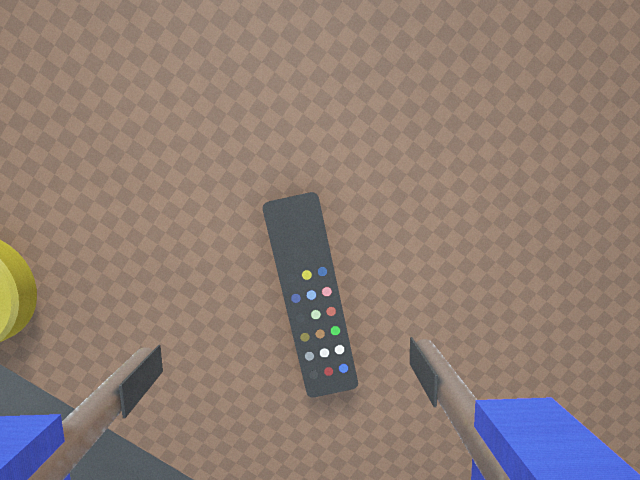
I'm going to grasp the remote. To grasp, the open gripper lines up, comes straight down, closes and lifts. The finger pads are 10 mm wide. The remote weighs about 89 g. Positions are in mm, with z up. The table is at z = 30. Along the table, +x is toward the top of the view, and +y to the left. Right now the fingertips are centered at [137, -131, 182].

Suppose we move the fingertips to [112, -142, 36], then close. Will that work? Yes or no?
Yes

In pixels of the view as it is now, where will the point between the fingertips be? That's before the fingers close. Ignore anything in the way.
[314, 293]
